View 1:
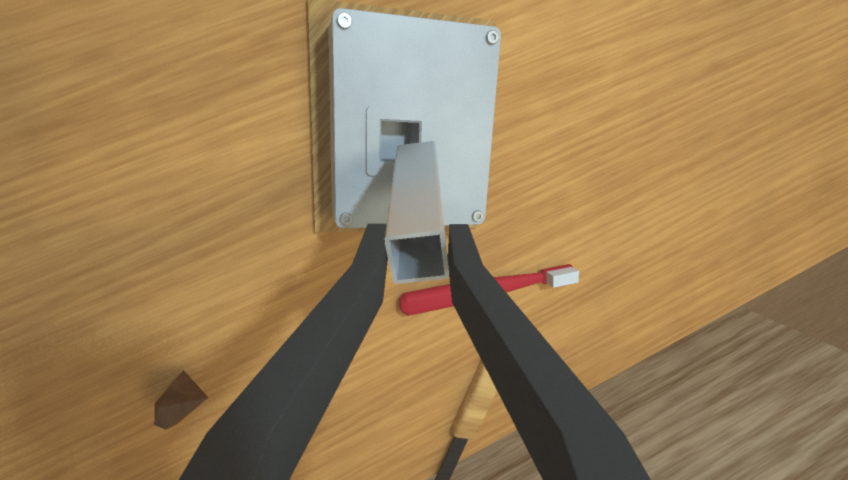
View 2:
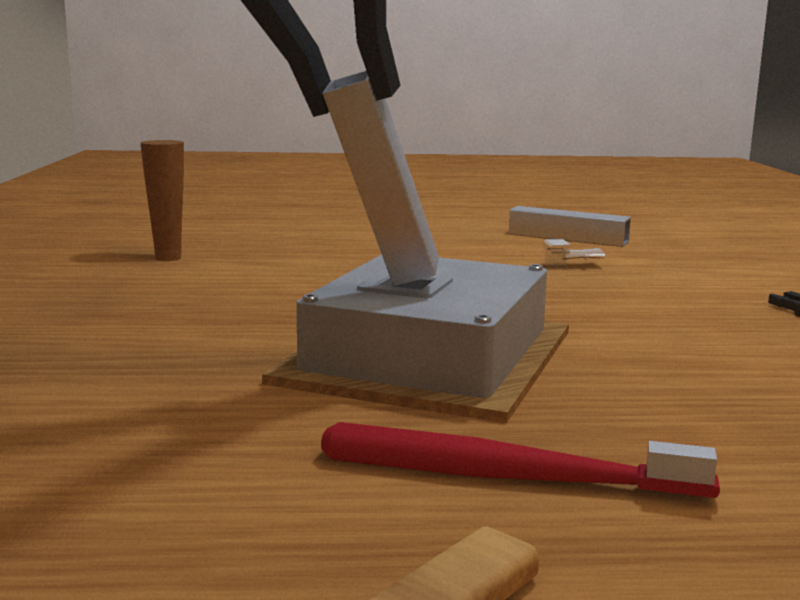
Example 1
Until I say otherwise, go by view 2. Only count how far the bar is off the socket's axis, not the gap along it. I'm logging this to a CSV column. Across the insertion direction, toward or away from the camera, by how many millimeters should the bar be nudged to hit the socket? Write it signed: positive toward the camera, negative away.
-11.3

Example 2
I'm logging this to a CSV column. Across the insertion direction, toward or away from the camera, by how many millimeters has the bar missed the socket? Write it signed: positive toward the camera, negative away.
11.3

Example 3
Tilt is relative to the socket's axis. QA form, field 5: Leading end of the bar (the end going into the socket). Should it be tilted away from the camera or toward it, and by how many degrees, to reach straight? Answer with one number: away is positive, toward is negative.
-11°

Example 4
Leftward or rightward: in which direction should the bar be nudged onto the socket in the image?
Leftward

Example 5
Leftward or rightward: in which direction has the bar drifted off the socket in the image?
Rightward

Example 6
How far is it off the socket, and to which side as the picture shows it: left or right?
4.5 mm to the right

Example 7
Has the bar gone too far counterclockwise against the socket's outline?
Yes

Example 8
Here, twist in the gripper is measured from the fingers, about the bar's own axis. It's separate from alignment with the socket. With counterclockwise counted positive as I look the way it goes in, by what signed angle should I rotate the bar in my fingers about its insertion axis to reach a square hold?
-8°

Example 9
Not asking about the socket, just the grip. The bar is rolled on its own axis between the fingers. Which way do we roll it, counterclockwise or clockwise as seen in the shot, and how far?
Clockwise, 8°

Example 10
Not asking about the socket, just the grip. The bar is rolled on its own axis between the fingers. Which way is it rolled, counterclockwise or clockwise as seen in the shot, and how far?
Counterclockwise, 8°

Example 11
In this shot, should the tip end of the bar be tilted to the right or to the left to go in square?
It should be tilted to the left.
